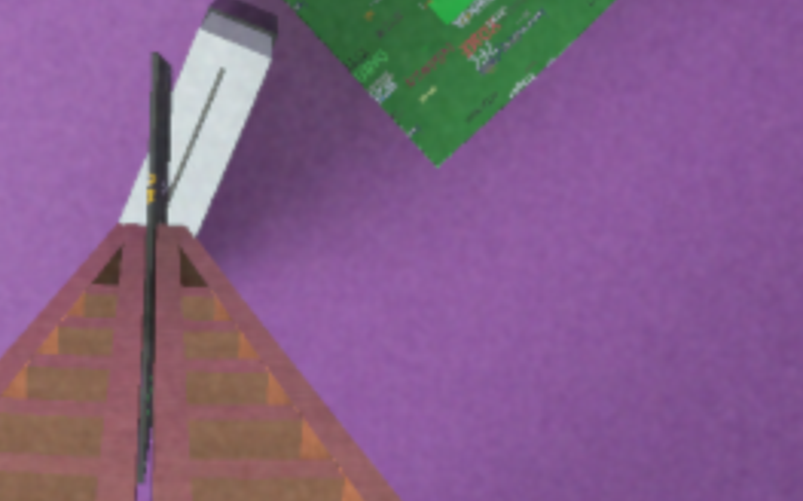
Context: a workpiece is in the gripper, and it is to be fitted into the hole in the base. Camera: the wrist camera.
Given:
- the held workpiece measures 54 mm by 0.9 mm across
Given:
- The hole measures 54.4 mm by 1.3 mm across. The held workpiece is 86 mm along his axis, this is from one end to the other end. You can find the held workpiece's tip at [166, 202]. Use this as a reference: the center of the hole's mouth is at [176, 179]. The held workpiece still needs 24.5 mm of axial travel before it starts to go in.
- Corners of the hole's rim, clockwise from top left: [218, 71], [224, 73], [135, 282], [130, 280]
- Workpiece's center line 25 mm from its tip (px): [162, 217]
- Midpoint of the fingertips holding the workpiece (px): [150, 259]
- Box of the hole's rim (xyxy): [130, 71, 224, 282]
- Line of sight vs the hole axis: 15°
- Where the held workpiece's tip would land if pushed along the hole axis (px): [178, 174]

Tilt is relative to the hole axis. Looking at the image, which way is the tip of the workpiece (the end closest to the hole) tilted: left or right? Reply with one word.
left

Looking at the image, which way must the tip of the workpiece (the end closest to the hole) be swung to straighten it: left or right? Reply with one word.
right

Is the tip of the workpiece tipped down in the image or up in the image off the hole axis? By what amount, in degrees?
9° down

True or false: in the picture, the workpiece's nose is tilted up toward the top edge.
False

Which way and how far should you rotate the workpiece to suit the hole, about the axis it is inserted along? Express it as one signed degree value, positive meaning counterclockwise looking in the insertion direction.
-21°

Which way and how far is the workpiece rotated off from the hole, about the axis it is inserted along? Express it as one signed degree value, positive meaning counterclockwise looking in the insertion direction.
+21°
